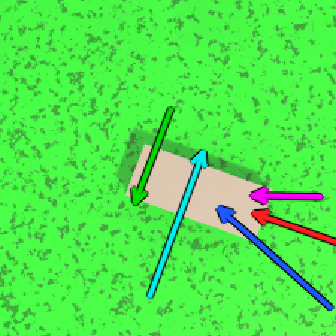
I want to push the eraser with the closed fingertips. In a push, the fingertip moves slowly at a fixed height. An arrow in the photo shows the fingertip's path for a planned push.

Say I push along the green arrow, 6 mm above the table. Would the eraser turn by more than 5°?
Yes.
